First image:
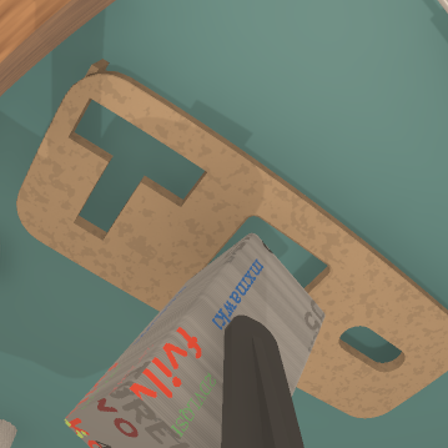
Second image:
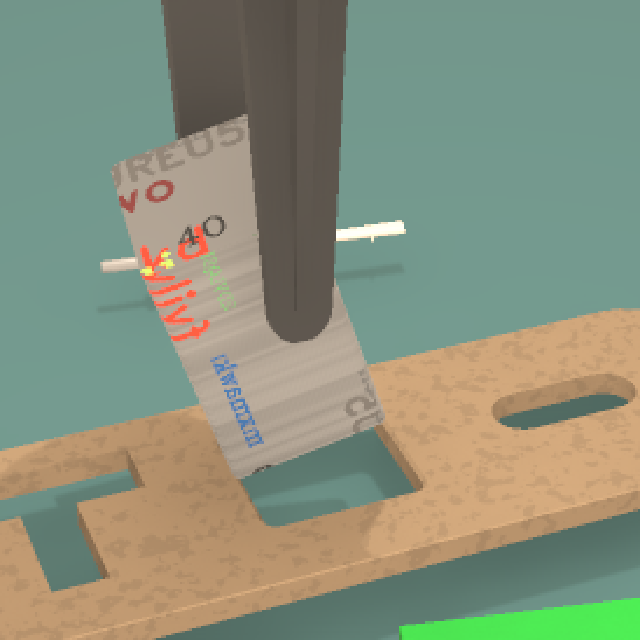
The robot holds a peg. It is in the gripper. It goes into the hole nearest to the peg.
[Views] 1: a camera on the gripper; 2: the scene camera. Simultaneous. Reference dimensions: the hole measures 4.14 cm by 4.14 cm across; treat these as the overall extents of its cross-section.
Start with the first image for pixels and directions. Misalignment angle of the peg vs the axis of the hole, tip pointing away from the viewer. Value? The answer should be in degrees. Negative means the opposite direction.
3
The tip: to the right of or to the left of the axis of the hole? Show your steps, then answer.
Tip at (252, 299), hole at (261, 277)
Gap along the axis ≈ 20.4 mm
Pushed straight in, it lands at (253, 267)
Its miss has a component of 8.9 px to the left
Scale that way ≈ 2.49 px/mm
Offset = 8.9 / 2.49 = 3.6 mm
Final answer: Left
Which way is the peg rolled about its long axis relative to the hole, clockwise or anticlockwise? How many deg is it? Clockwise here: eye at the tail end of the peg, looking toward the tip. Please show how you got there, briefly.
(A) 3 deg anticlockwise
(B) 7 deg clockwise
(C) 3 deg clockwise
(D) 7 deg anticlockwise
Across its tip, its midline runs from (215, 258) to (287, 338)
Matched to the hole, that would run from (211, 262) to (291, 335)
So it's rolled about 7° clockwise
Final answer: B
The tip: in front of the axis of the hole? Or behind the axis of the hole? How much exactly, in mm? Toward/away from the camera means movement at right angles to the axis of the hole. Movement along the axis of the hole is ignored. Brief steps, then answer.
The first image: tip at (252, 299), hole at (261, 277)
The second image: tip at (291, 394), hole at (320, 460)
Let g be the gap along the axis, d the offset away from the first image's camera, and s the offset to the right in the first image
s ≈ -3.6 mm
In the first image it looks 7.7 mm out along the axis: 0.59 g + 0.81 d + 0.01 s = 7.7
In the second image it looks 16.6 mm out along the axis: 0.82 g - 0.32 d + 0.48 s = 16.6
Solving: g = 20.3 mm, d = -5.2 mm
Final answer: 5.2 mm in front
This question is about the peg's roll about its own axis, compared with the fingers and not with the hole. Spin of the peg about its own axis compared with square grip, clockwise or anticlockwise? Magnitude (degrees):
14 deg clockwise
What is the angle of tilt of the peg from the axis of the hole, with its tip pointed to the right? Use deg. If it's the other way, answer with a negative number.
20
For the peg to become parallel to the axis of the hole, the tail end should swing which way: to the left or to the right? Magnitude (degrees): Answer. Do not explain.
20 deg right
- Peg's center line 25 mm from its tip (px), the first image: (224, 342)
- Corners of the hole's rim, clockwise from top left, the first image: (252, 214), (333, 270), (268, 330), (191, 284)
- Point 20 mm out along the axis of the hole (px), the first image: (262, 310)
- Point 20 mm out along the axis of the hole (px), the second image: (317, 394)
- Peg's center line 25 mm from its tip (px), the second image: (264, 328)
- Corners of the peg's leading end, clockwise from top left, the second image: (199, 368), (345, 311), (387, 421), (234, 481)
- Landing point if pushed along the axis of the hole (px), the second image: (294, 462)
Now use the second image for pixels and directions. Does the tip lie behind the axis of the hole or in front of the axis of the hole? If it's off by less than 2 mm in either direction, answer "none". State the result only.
none
